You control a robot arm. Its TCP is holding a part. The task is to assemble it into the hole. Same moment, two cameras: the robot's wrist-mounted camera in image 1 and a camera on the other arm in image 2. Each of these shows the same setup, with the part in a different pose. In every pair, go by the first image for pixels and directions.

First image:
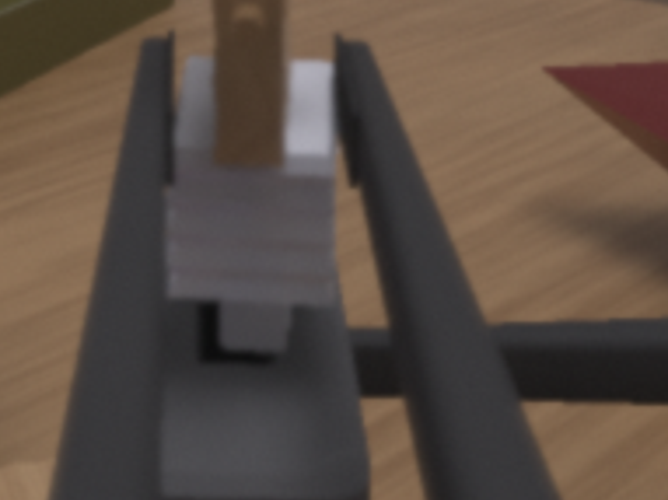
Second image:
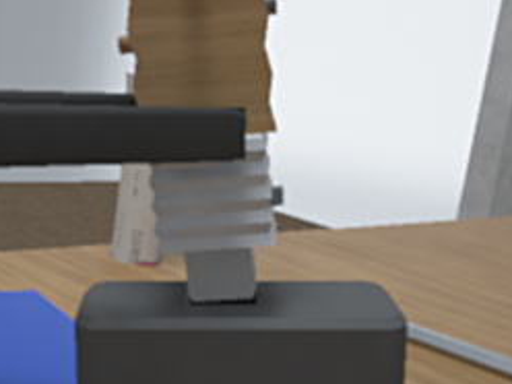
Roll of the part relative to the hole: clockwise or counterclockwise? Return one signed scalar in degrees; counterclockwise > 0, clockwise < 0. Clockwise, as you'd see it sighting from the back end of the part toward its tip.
-6
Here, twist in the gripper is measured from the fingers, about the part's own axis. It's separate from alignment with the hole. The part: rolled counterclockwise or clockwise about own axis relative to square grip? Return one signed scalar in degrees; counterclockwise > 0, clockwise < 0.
-6
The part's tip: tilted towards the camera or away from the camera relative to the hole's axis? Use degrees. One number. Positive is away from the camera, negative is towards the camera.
6
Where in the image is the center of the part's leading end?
[256, 318]
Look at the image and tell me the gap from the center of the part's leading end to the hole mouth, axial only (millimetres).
1 mm

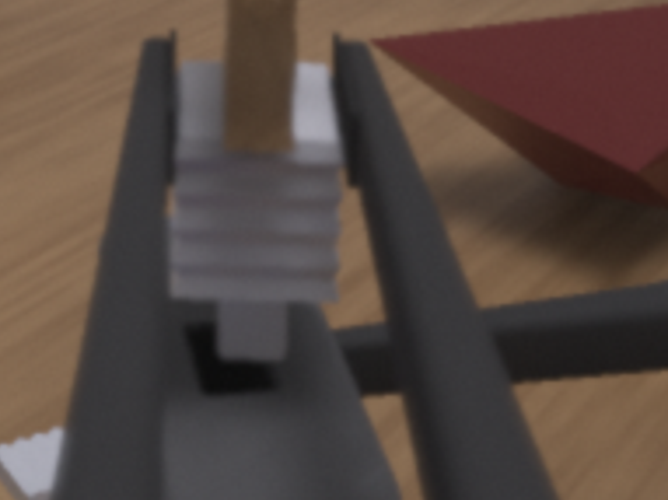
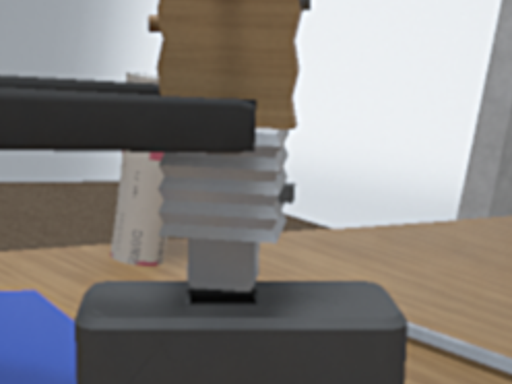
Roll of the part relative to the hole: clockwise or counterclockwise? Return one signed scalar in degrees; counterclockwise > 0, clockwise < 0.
-11
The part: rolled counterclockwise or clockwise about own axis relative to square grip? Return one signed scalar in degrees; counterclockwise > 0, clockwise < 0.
-1
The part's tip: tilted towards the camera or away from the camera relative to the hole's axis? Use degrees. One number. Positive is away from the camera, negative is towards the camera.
-1
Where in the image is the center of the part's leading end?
[250, 330]
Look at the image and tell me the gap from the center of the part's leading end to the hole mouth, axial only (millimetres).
2 mm

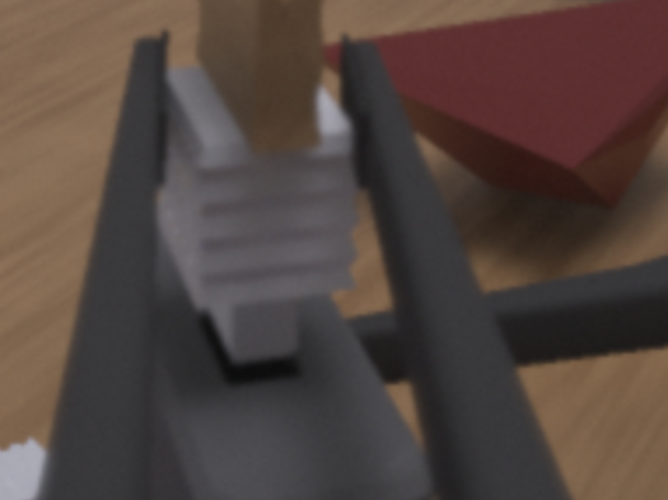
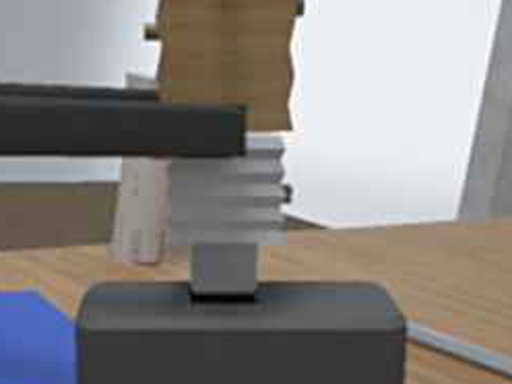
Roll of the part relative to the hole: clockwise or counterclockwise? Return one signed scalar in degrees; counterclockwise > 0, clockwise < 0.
0
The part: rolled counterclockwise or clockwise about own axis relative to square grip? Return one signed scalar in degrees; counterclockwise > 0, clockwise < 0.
14
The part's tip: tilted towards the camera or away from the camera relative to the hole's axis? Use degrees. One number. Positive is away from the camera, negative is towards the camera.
0
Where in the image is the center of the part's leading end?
[249, 330]
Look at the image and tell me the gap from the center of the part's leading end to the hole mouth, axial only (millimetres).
1 mm

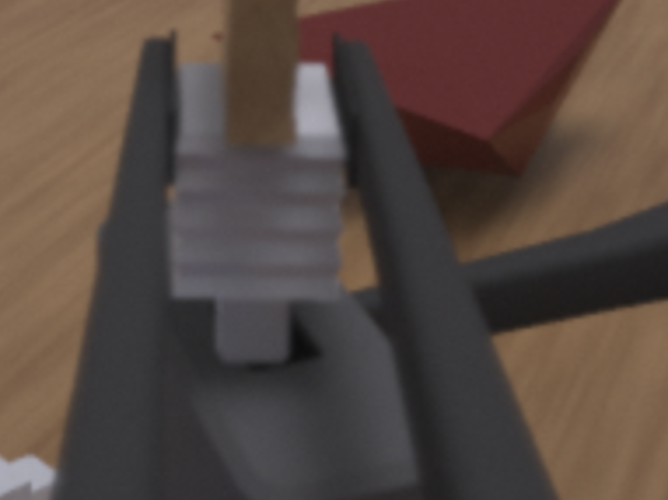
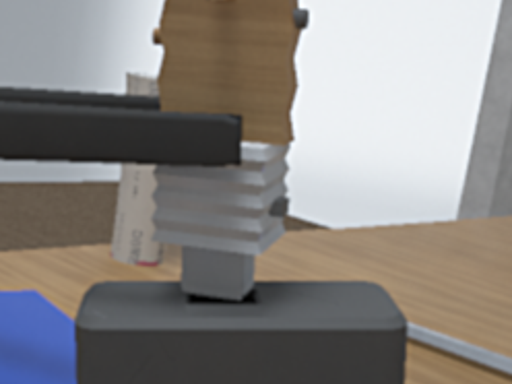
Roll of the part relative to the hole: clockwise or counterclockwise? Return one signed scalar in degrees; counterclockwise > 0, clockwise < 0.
-20
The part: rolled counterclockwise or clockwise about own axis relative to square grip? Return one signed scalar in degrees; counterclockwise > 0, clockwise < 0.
0
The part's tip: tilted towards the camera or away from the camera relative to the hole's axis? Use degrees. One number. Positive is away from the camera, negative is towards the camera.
-2
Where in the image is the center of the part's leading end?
[251, 334]
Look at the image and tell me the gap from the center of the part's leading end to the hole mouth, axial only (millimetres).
0 mm

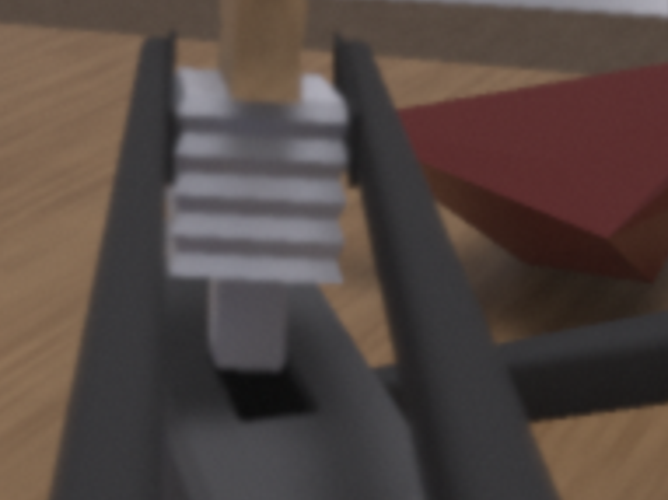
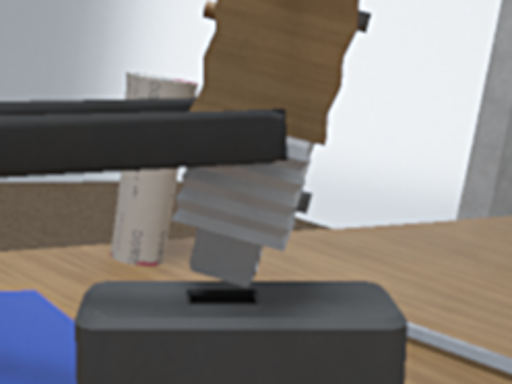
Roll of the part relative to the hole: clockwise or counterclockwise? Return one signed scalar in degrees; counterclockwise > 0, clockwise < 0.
-12
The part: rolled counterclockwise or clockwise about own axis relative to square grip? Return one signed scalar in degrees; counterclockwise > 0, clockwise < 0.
2
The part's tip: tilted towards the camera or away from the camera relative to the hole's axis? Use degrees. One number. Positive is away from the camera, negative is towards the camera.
-14
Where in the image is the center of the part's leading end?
[244, 352]
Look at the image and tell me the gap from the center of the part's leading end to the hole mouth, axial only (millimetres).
3 mm
